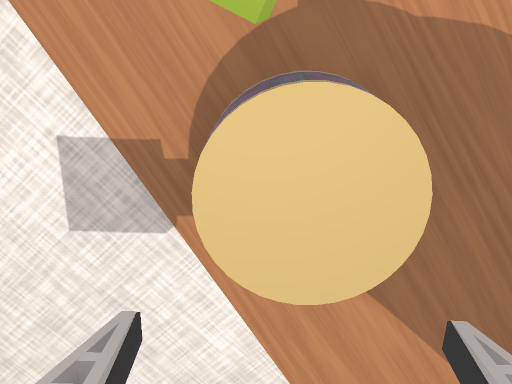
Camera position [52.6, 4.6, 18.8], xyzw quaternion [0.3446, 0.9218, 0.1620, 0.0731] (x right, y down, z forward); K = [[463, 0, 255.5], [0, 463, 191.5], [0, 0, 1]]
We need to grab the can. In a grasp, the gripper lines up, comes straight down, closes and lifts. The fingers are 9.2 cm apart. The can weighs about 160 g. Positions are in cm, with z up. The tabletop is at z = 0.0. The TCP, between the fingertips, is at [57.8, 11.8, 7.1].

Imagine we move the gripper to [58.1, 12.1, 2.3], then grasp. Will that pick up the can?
No

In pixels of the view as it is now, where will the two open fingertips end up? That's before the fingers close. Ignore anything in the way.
[172, 260] and [399, 267]

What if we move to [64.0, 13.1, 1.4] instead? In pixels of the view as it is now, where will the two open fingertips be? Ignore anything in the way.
[100, 341] and [300, 347]

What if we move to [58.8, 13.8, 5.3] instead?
[174, 346] and [433, 354]
